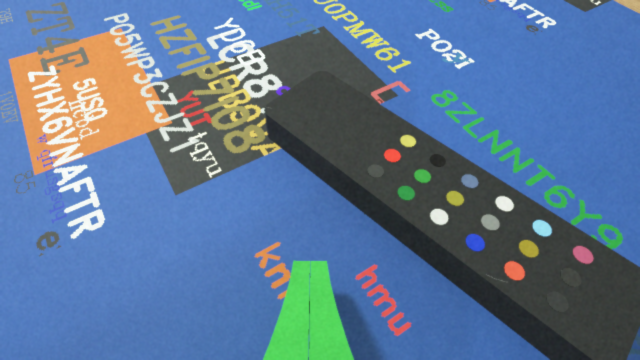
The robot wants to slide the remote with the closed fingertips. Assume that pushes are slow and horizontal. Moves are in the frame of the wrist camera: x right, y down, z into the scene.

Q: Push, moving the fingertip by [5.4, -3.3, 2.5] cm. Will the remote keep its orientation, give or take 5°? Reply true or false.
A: true
